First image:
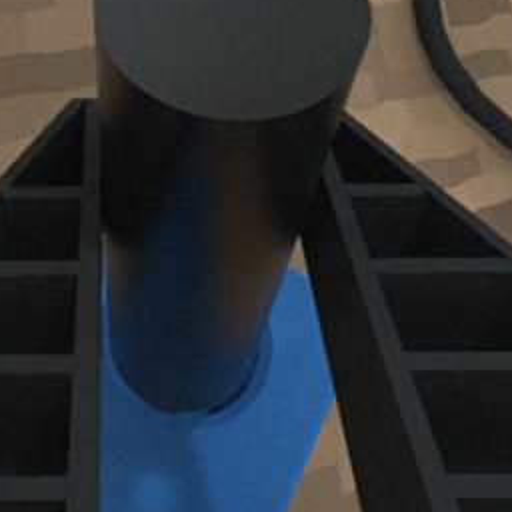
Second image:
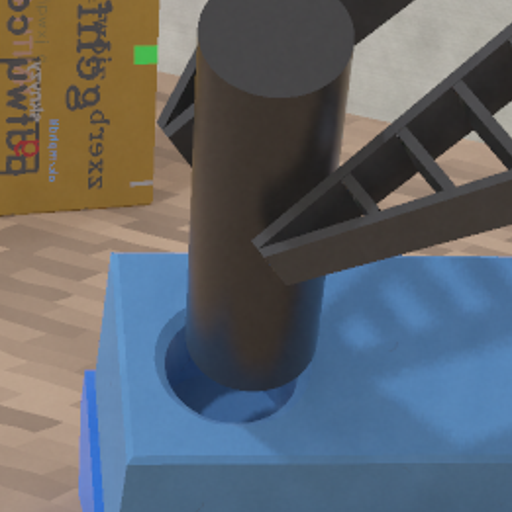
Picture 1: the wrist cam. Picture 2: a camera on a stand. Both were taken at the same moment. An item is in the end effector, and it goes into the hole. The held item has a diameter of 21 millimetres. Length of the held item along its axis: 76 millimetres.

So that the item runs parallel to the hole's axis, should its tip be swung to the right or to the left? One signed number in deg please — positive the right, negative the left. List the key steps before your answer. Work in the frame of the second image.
Tip at (251, 334)
50 mm back along its center line: (266, 148)
If it were straight, that would be at (294, 130)
The difference has a component of 23.5 px to the left
At about 7.06 px/mm, that's 23.5 / 7.06 = 3.3 mm
Its tail end leans asin(3.3 / 50) = 4° that way, so its tip points to the right
So: -4

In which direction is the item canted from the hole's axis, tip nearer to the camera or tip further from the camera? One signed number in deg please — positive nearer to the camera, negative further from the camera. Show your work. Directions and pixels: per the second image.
Tip at (251, 334)
50 mm back along its center line: (266, 148)
If it were straight, that would be at (294, 130)
The difference has a component of 21.6 px nearer to the camera
At about 5.4 px/mm, that's 21.6 / 5.4 = 4.0 mm
Its tail end leans asin(4.0 / 50) = 5° that way, so its tip points further from the camera
So: -5
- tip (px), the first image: (181, 335)
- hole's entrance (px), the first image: (188, 339)
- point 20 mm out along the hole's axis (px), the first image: (199, 305)
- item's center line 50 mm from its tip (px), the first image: (207, 165)
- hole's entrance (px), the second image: (232, 361)
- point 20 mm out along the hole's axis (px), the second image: (248, 287)
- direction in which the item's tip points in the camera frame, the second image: [-0.08, 0.45, 0.89]
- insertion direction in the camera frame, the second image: [-0.16, 0.51, 0.85]
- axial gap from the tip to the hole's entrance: 8.4 mm
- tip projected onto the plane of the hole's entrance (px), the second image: (245, 365)
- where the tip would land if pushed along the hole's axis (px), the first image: (178, 348)
